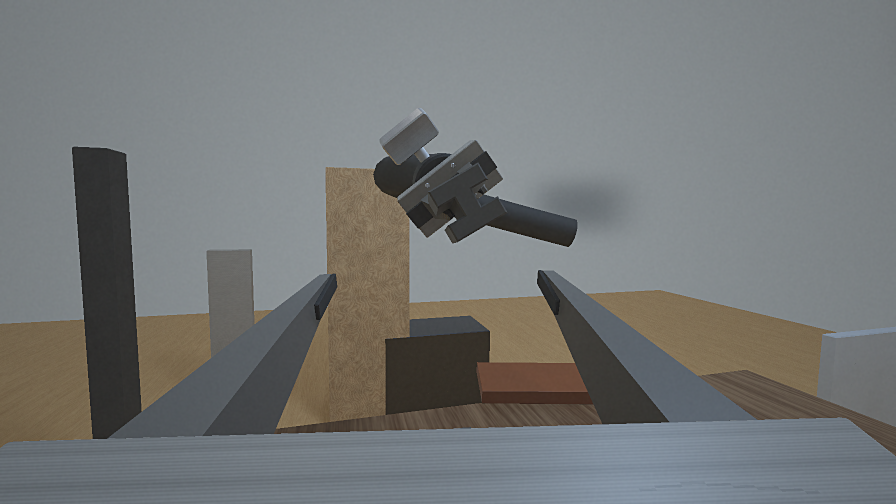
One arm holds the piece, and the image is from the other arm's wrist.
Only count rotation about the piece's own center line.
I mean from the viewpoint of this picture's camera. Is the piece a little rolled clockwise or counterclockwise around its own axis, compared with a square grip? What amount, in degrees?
clockwise, 7 deg
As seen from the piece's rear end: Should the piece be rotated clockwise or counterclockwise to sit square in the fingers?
clockwise
